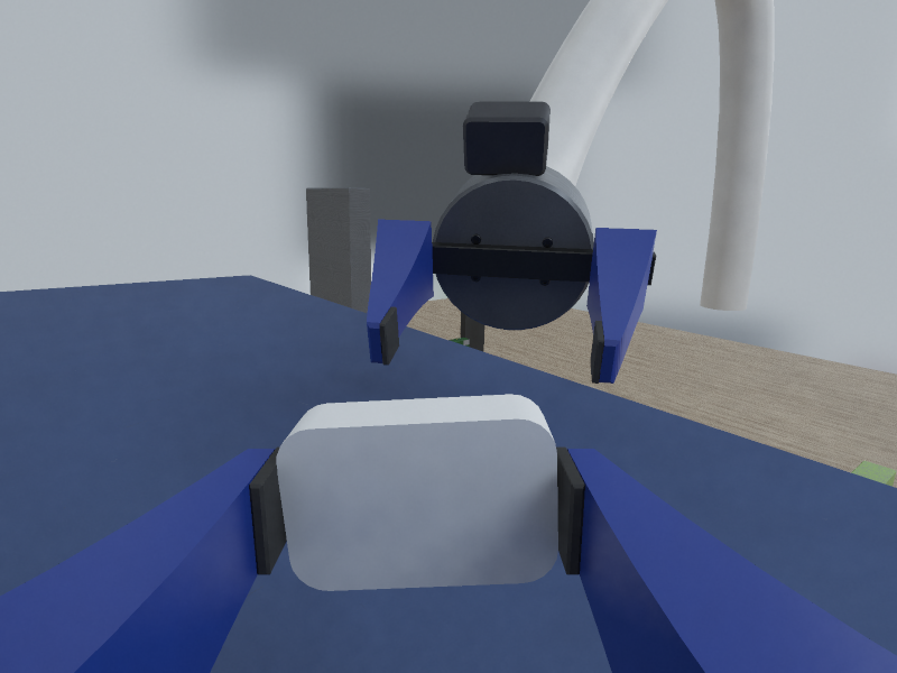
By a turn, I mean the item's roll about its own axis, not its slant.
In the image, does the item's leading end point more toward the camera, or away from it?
Away
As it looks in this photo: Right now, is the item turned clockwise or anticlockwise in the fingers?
Anticlockwise
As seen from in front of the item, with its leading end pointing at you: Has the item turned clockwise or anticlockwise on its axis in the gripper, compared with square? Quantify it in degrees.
3° clockwise
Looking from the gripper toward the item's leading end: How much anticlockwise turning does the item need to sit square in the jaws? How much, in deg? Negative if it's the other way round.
-3
